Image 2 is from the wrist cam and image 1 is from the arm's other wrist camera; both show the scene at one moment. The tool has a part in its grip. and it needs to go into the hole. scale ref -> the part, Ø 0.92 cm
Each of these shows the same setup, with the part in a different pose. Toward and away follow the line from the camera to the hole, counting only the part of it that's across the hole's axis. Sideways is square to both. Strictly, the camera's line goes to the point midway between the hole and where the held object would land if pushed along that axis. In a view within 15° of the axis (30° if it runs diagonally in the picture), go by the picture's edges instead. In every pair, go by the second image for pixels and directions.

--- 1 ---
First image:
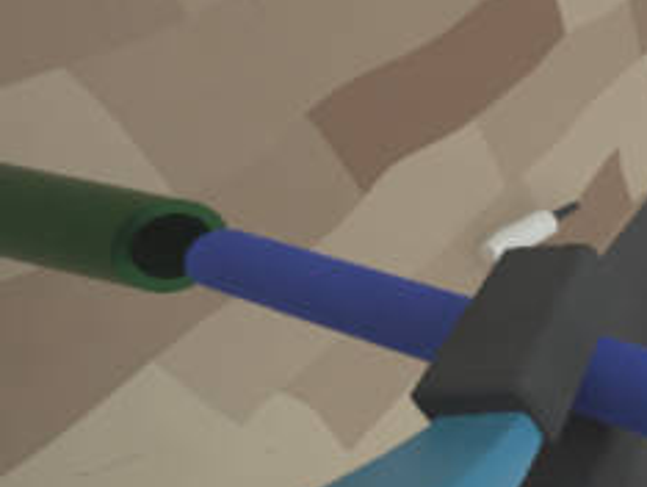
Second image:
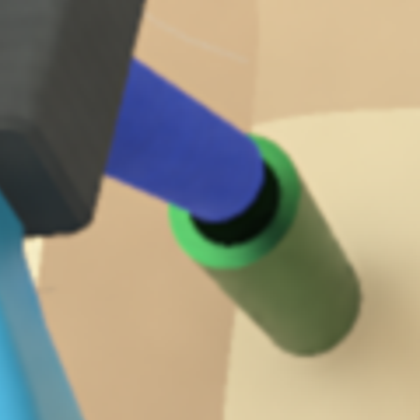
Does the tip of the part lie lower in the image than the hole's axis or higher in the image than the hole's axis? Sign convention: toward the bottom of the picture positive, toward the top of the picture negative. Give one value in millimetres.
0.0

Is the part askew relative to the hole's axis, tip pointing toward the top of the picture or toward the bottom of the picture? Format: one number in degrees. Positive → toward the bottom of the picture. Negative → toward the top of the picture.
-7
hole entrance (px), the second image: (234, 198)

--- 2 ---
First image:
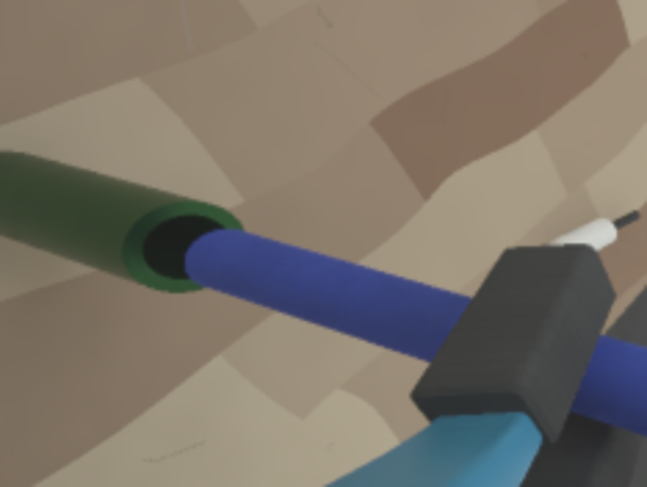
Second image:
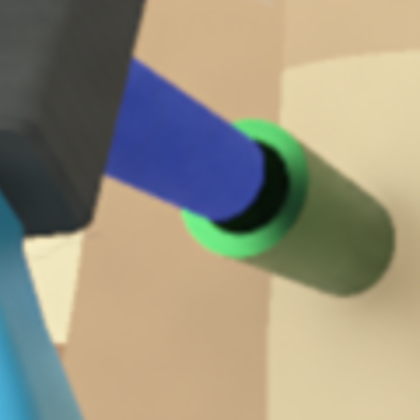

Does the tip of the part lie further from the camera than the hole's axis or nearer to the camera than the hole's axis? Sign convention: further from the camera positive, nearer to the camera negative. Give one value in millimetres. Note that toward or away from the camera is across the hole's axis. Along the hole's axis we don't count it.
0.0

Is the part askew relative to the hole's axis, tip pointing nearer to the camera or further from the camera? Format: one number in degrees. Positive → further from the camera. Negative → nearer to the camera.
0
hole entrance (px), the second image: (244, 186)

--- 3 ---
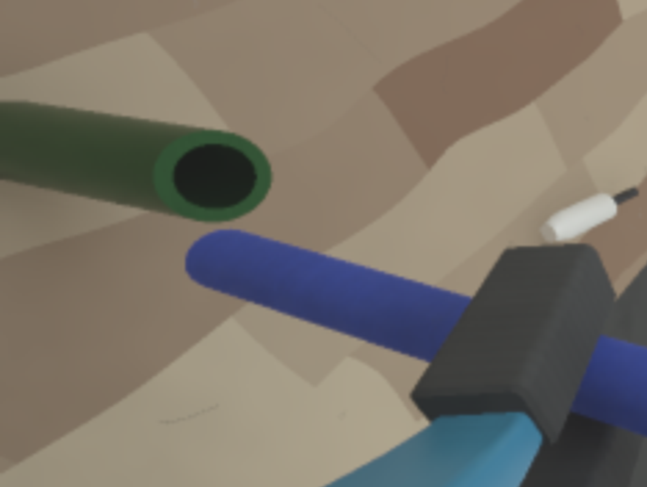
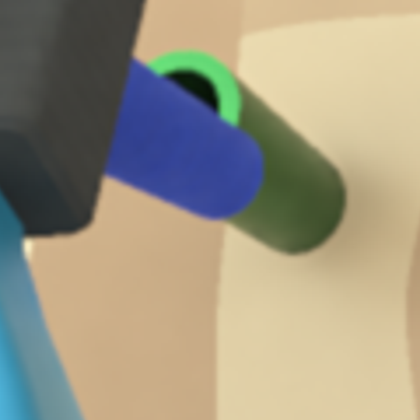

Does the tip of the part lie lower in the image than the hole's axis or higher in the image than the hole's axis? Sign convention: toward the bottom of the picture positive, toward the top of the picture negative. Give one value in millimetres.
8.3

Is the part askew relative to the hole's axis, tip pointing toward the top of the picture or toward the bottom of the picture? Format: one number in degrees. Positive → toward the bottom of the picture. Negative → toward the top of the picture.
-3
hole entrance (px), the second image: (176, 113)

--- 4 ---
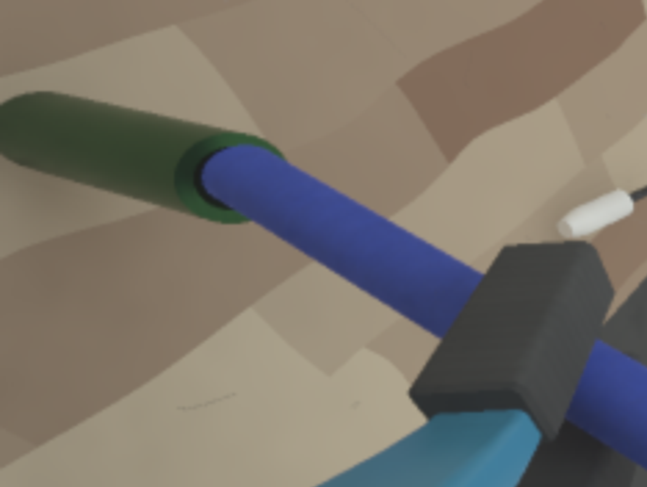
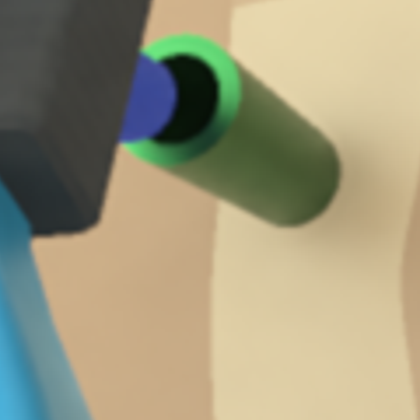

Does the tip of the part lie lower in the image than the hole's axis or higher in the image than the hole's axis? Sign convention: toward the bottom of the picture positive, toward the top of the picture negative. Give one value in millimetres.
1.3

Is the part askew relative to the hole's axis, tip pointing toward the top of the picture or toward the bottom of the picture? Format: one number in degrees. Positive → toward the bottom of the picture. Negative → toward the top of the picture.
-7
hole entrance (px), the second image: (176, 98)

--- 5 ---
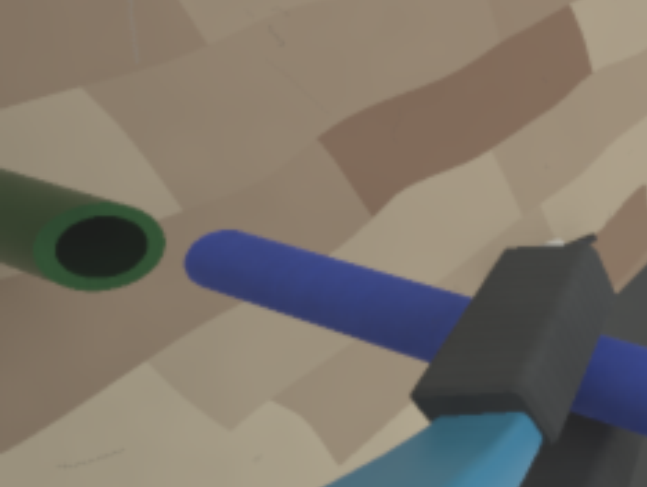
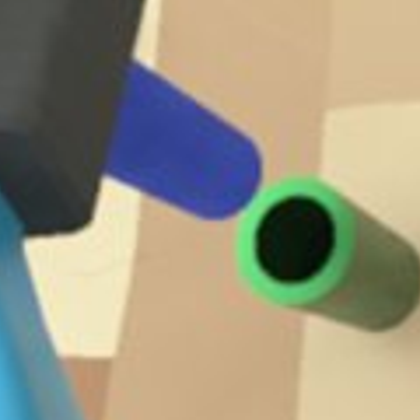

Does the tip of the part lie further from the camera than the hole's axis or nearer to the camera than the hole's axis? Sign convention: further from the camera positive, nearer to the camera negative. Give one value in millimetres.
2.9

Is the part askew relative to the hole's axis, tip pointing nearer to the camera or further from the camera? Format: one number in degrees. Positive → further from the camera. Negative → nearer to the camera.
0
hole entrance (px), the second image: (294, 239)
